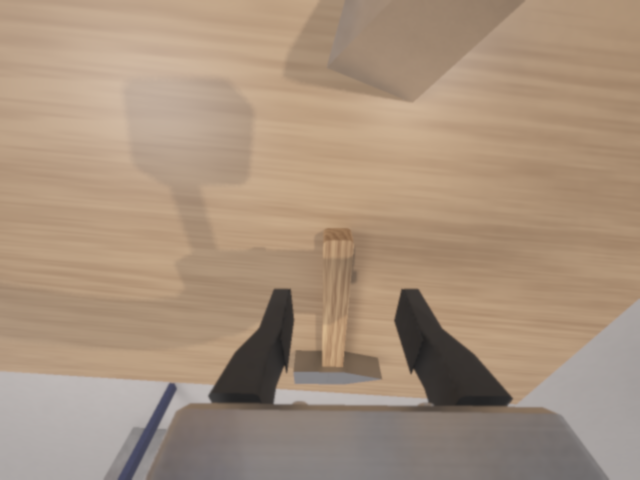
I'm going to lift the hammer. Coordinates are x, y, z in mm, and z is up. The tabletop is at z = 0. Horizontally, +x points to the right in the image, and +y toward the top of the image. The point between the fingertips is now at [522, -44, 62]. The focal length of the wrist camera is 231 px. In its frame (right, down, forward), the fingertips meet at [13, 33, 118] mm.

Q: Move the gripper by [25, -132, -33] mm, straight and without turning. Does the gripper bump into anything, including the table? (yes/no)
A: no

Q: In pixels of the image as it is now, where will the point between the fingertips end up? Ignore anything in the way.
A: [361, 376]

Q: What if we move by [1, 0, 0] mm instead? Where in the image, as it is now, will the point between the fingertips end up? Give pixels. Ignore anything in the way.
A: [346, 305]

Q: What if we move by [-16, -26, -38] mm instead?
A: [316, 289]

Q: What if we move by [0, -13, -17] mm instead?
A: [341, 299]

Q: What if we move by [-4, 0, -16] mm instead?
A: [334, 282]

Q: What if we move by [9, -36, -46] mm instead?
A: [349, 291]

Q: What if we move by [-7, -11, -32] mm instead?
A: [329, 278]

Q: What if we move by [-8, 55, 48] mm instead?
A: [337, 298]

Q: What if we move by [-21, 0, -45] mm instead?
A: [308, 253]
